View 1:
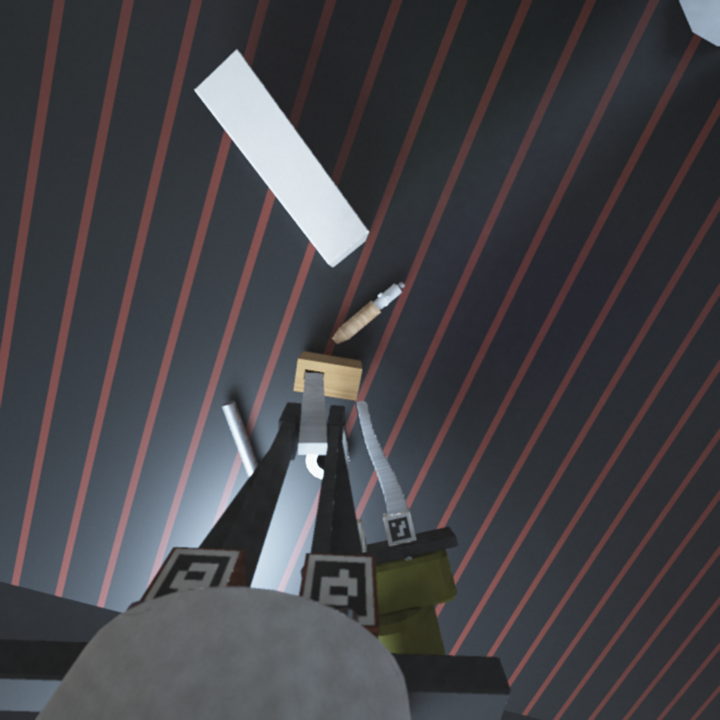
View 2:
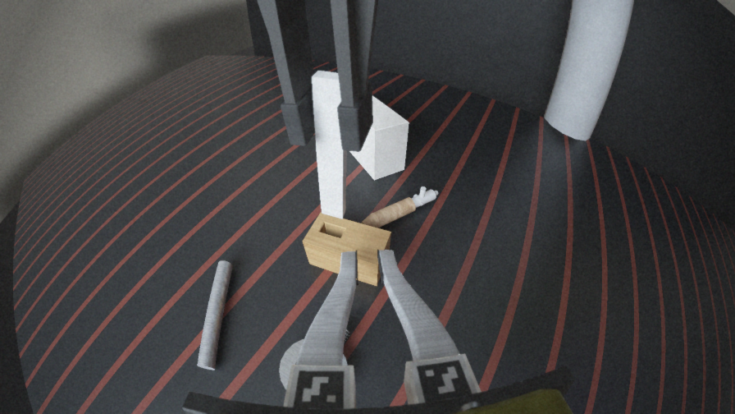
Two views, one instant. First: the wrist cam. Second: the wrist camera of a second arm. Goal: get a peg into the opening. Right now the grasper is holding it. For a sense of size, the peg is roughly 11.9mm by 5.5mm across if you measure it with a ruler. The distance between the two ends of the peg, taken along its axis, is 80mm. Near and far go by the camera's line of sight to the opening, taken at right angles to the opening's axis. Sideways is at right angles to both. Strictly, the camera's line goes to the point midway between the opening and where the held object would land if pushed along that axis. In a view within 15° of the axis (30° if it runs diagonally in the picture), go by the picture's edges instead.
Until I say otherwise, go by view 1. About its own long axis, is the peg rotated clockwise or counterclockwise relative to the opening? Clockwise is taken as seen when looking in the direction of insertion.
counterclockwise

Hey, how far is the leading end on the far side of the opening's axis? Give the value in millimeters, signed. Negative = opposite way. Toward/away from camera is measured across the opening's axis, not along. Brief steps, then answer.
View 1: leading end at (314, 376), opening at (314, 375)
View 2: leading end at (333, 212), opening at (332, 229)
Let g be the gap along the axis, d the offset away from view 1's camera, and s the offset to the right in view 1
s ≈ 0.3 mm
In view 1 it looks 0.9 mm out along the axis: 0.31 g + 0.95 d = 0.9
In view 2 it looks 9.4 mm out along the axis: 0.64 g - 0.56 d - 0.52 s = 9.4
Solving: g = 12.3 mm, d = -3.1 mm
=> -3.1

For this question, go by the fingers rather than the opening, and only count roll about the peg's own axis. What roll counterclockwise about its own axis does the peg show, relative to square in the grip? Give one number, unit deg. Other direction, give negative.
-1

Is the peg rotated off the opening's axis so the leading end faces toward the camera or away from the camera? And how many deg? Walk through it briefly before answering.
Leading end at (314, 376)
50 mm back along its center line: (313, 414)
If it were straight, that would be at (303, 405)
The difference has a component of 5.1 px away from the camera
At about 1.83 px/mm, that's 5.1 / 1.83 = 2.8 mm
Its rear end leans asin(2.8 / 50) = 3° that way, so its leading end points toward the camera
=> toward, 3 degrees

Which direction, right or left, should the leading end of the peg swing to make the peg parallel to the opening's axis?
right

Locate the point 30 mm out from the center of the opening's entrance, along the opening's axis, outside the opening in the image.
(308, 389)

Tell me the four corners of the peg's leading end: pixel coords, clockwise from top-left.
(305, 372), (323, 373), (322, 381), (304, 380)

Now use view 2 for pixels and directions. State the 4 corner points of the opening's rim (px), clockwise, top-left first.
(324, 222), (345, 228), (340, 237), (319, 231)

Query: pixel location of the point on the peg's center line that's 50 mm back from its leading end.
(331, 140)

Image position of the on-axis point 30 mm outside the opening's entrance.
(326, 191)

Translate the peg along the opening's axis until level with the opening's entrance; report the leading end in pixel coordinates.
(335, 226)

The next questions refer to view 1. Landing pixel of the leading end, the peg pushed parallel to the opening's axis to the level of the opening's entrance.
(315, 371)
